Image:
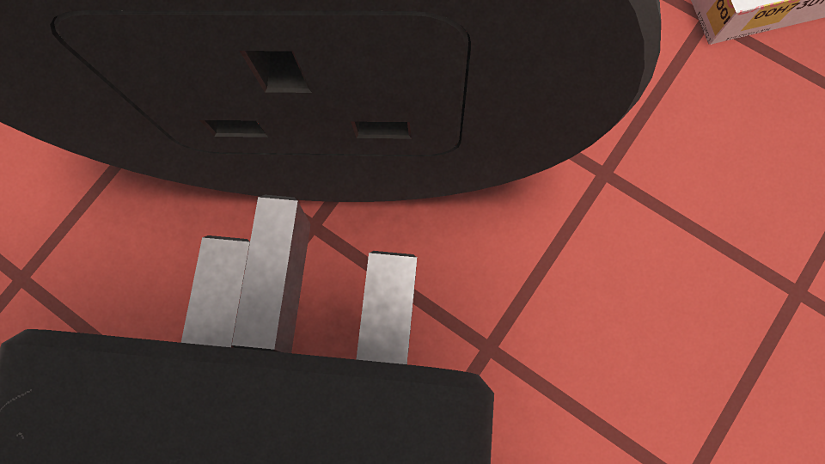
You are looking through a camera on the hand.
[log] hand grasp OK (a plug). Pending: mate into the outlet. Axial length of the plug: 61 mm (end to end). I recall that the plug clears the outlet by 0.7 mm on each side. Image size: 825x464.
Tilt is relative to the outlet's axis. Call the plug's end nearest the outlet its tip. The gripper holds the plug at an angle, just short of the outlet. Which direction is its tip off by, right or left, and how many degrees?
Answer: Right, 4 degrees
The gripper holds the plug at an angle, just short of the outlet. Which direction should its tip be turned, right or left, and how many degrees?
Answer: Left, 4 degrees
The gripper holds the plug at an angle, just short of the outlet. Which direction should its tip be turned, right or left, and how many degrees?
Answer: Left, 4 degrees
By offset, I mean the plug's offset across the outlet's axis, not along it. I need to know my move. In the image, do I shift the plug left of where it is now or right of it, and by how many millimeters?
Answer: Left of it, 2.0 mm
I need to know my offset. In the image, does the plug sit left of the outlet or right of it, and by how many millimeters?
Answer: Right of it, 2.0 mm
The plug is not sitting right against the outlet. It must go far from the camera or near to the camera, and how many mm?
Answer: Far from the camera, by 4.5 mm.
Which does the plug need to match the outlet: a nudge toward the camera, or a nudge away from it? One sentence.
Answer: It needs a nudge away from the camera.
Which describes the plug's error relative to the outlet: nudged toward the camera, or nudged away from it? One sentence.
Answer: It's nudged toward the camera.
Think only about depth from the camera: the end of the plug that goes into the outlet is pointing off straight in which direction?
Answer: Away from the camera
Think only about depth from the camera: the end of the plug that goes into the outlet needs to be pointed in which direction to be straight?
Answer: Toward the camera
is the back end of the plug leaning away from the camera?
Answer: no
